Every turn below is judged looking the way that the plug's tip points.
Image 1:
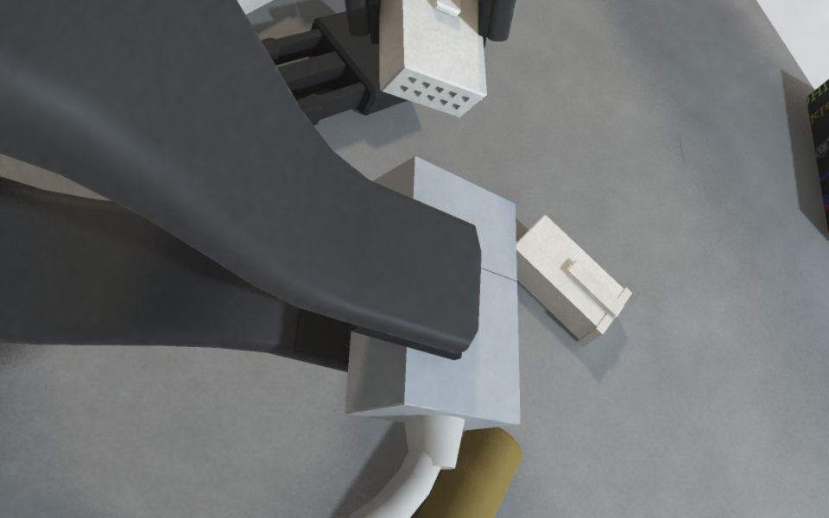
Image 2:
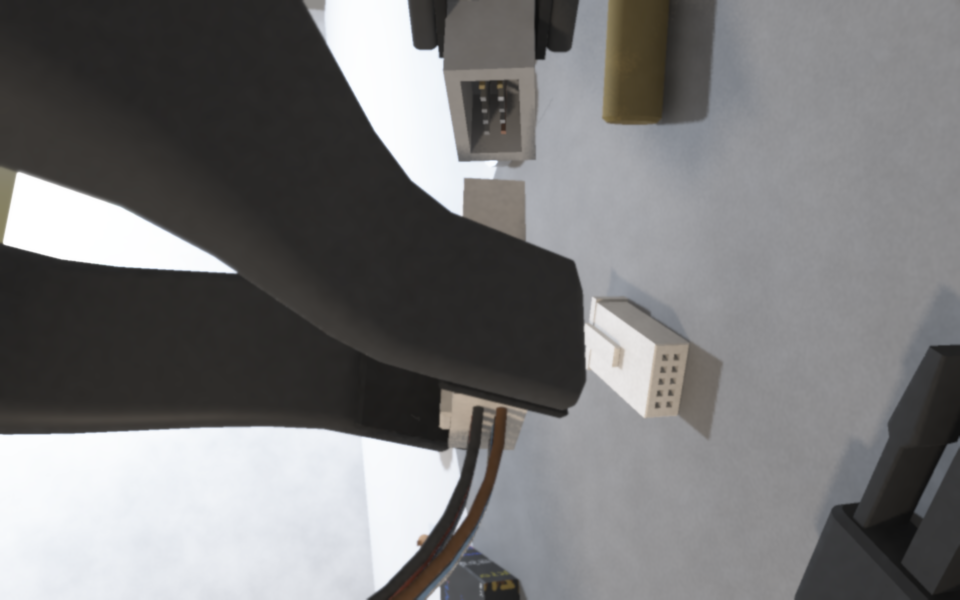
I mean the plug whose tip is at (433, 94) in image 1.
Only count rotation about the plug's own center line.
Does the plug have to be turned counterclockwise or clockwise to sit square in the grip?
Clockwise

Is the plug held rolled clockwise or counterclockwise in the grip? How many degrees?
32° counterclockwise
